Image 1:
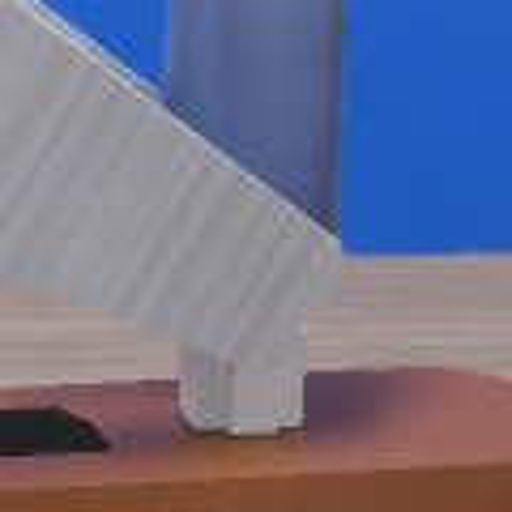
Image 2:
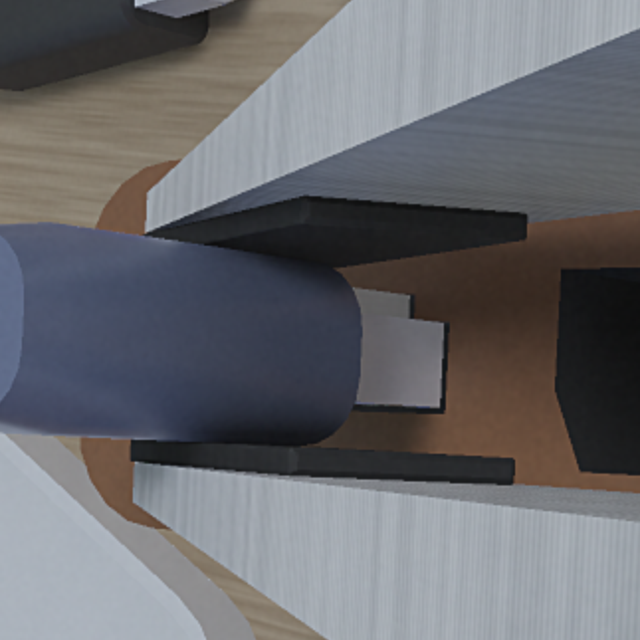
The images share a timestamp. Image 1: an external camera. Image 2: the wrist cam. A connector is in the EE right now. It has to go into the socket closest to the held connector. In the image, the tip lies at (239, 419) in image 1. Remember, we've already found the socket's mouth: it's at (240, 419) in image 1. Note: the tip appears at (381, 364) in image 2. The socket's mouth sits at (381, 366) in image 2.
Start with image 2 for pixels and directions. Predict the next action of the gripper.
It's lined up and straight, so slide it straight in.
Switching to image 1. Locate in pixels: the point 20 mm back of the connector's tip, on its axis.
(247, 235)
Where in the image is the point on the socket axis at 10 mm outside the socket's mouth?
(244, 329)
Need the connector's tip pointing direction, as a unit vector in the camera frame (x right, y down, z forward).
[-0.02, 0.93, 0.37]
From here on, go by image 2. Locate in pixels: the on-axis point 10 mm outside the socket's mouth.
(307, 359)
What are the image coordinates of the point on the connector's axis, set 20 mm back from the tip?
(226, 349)
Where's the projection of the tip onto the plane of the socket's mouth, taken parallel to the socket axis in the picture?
(382, 364)
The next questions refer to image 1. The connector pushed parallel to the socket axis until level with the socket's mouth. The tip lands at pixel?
(239, 420)
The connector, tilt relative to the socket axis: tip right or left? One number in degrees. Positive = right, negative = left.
0
